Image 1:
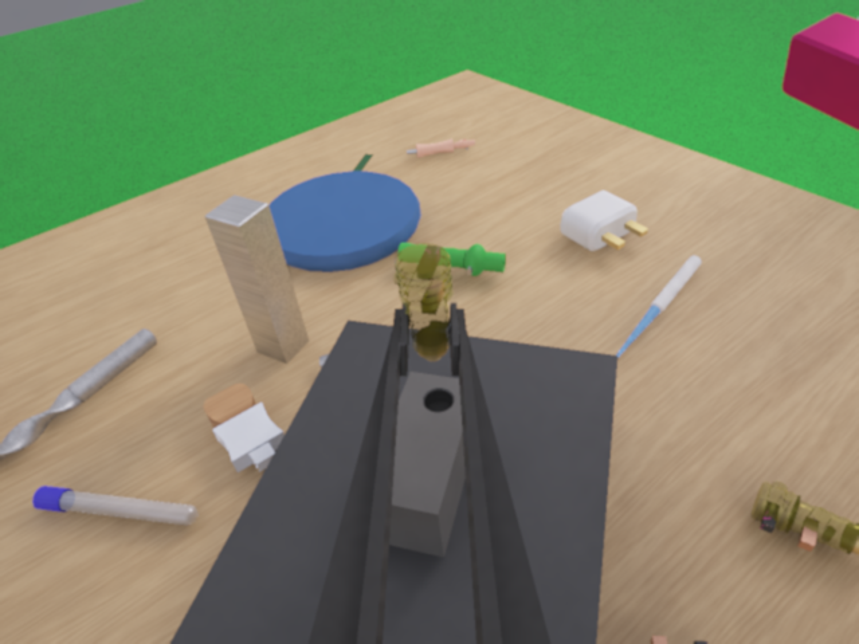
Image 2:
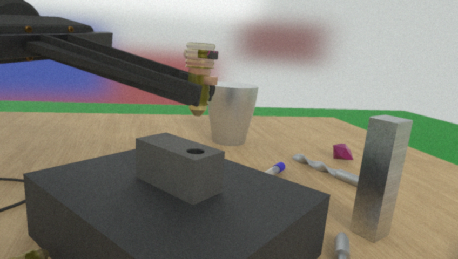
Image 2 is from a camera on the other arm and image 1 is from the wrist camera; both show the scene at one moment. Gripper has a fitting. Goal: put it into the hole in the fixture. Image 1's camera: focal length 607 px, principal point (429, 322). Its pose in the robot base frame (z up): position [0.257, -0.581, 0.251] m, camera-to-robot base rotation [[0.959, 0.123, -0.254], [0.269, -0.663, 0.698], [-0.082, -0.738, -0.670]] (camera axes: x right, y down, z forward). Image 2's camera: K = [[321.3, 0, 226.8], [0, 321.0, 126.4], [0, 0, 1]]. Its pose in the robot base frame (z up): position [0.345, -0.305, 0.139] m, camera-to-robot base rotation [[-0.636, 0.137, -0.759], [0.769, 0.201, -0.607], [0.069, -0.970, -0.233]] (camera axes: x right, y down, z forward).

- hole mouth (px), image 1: (438, 399)
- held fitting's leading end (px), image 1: (433, 357)
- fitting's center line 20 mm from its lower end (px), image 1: (428, 314)
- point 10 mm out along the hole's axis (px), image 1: (436, 382)
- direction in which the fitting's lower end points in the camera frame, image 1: [0.09, 0.74, 0.67]
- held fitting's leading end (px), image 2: (197, 115)
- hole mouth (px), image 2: (195, 151)
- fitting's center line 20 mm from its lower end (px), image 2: (199, 82)
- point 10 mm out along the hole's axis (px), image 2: (196, 136)
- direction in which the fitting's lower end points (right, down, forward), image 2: [-0.07, 0.97, 0.23]
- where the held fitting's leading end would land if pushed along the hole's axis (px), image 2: (195, 151)
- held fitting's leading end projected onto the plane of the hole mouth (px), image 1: (438, 399)

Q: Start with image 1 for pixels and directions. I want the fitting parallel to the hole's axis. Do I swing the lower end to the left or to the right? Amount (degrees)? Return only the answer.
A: 0.2° left

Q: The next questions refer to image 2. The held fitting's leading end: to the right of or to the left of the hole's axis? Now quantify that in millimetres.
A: 0.0 mm
